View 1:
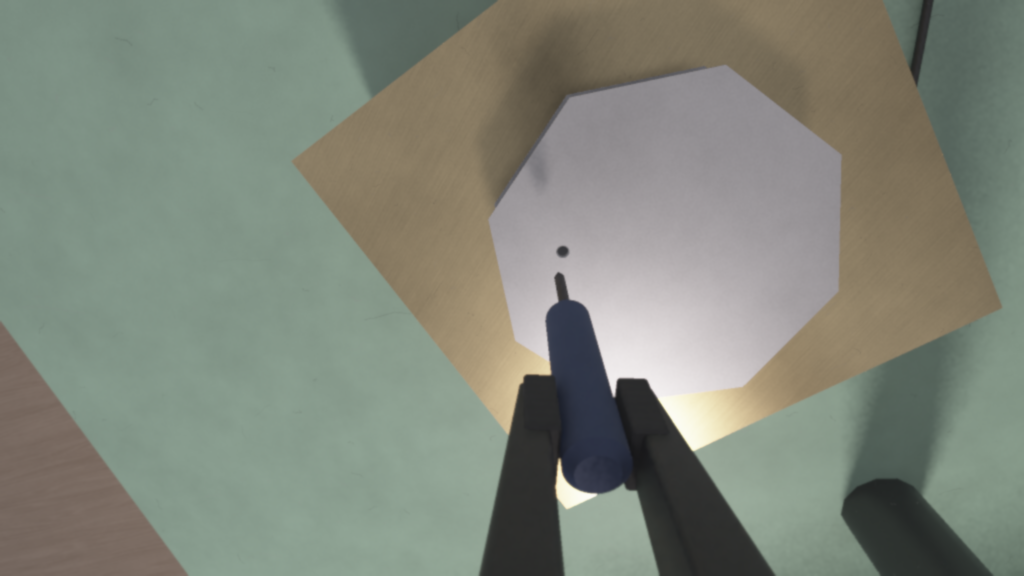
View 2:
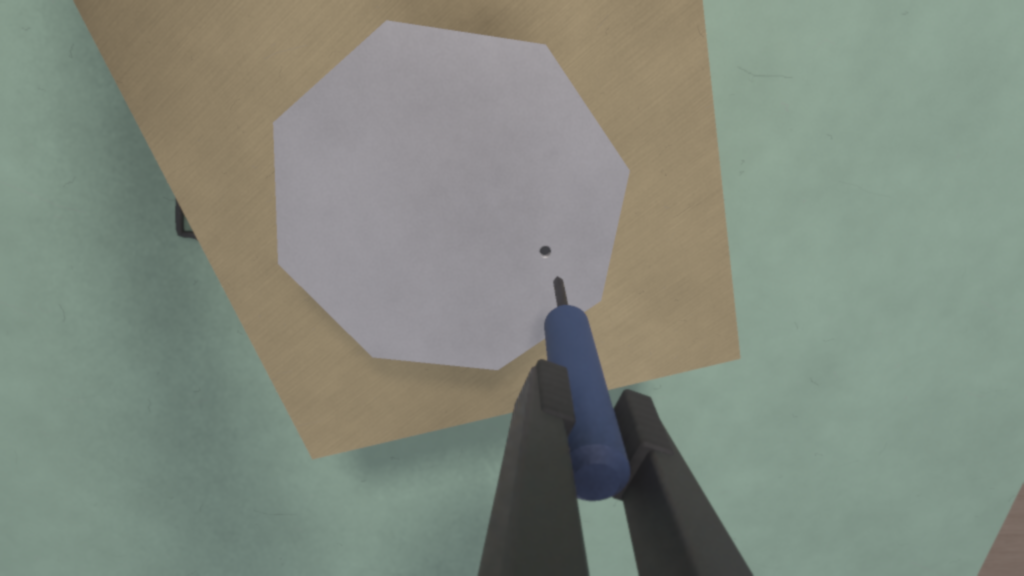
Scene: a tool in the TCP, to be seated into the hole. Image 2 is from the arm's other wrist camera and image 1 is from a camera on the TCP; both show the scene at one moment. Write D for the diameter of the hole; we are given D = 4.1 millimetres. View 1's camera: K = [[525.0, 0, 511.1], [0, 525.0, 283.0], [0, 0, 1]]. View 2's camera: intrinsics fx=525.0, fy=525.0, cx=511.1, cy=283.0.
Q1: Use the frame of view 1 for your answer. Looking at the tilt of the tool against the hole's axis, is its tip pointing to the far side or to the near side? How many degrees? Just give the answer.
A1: 0°
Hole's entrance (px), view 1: (562,251)
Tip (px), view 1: (558,272)
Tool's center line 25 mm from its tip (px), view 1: (564,304)
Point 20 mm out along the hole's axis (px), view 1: (564,271)
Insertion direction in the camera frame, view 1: [0.06, -0.37, 0.93]
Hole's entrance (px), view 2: (545,251)
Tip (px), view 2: (557,276)
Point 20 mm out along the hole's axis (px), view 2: (550,272)
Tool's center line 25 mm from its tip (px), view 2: (563,309)
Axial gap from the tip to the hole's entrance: 21.9 mm
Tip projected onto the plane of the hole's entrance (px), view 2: (550,253)
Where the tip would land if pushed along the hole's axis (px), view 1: (556,251)

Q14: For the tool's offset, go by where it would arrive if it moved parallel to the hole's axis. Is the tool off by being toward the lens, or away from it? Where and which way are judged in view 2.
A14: Away from the lens, 1.4 mm.

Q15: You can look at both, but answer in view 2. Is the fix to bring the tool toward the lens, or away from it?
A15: Toward the lens, 1.4 mm.
